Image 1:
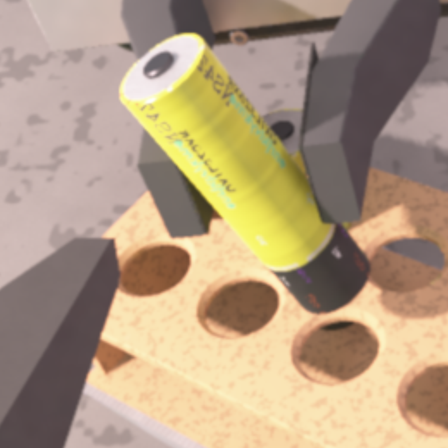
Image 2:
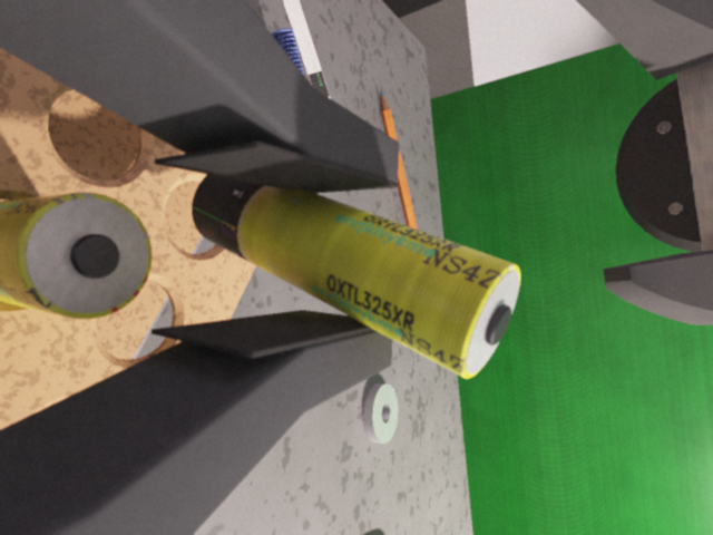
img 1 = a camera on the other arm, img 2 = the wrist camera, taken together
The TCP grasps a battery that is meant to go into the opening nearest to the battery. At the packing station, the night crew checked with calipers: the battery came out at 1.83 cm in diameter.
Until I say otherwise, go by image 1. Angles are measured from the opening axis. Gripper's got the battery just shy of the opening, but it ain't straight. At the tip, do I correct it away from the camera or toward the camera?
Away
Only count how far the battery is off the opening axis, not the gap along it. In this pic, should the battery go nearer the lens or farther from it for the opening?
Nearer
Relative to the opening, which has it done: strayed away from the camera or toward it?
away
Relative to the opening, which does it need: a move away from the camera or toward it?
toward
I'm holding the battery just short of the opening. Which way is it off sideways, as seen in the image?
Right.
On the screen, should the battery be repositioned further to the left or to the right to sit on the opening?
It should be repositioned further to the left.
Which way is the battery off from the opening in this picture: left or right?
right
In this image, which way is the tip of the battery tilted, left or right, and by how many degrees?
Right, 17 degrees
